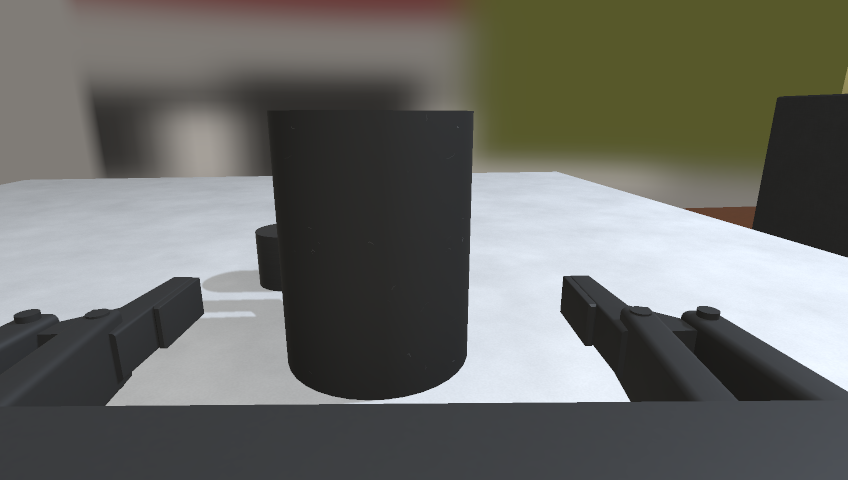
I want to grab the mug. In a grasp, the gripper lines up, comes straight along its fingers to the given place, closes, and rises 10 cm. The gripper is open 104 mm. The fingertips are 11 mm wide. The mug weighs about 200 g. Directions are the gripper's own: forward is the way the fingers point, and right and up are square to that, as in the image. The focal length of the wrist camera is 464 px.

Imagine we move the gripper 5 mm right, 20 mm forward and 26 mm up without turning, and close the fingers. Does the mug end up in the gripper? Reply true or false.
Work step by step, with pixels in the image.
Open fingertips: [237, 194] and [564, 193]
Their height above the table: 66 mm
Way in: clear.
The fingers overlap it by 13 mm from their tips.
They meet a corner or a slope.
That's too steep for friction to hold.
Answer: false

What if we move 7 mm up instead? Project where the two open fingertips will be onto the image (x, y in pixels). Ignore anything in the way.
[199, 271] and [563, 269]

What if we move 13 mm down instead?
[208, 336] and [557, 334]

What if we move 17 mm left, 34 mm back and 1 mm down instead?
[55, 359] and [530, 356]
